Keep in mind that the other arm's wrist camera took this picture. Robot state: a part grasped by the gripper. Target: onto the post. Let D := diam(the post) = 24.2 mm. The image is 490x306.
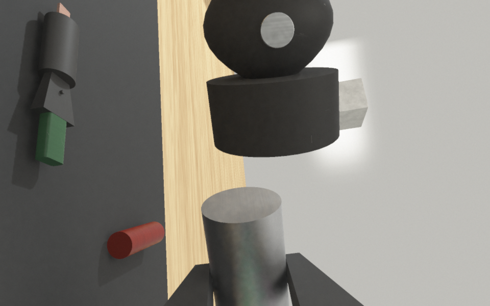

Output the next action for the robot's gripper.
Move the part 11.8 mm left and 0.7 mm towards the camera. Then guide it straight on.
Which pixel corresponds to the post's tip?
(241, 203)
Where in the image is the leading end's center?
(275, 137)
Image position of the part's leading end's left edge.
(214, 143)
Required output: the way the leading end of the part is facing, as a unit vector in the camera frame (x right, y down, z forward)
[0.10, 0.95, 0.30]
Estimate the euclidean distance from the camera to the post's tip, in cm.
10.6 cm
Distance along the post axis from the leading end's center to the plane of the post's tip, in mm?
19.1 mm
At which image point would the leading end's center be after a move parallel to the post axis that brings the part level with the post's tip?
(280, 198)
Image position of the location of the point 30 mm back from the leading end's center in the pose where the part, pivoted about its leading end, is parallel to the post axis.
(267, 26)
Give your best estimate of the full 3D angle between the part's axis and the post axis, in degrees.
0°
